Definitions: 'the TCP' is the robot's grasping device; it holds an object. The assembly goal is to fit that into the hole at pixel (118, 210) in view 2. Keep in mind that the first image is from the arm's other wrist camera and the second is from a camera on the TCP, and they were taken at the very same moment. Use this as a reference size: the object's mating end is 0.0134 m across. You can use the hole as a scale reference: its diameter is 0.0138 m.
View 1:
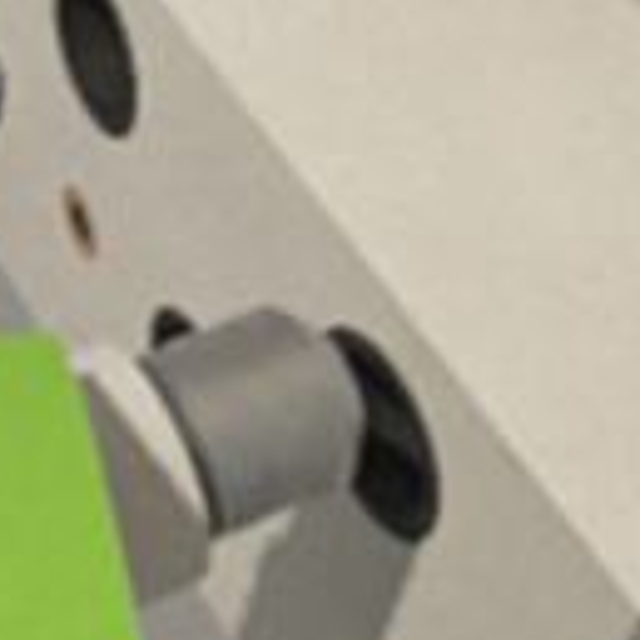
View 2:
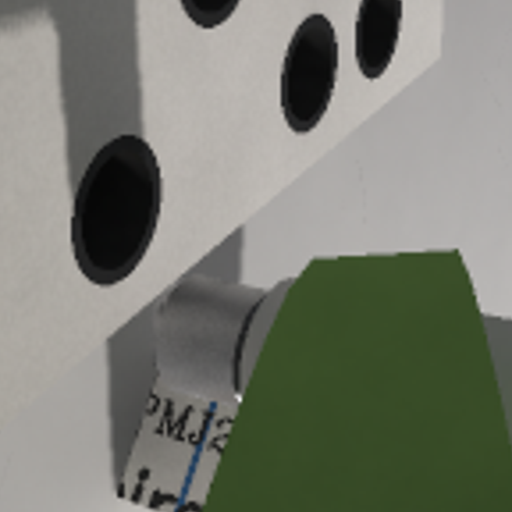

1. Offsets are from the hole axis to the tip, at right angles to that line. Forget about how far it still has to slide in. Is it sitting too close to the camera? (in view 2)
No
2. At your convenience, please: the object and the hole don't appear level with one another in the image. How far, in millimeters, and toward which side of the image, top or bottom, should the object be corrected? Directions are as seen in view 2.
Toward the top, 11 mm
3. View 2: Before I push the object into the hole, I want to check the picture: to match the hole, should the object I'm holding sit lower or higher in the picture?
higher
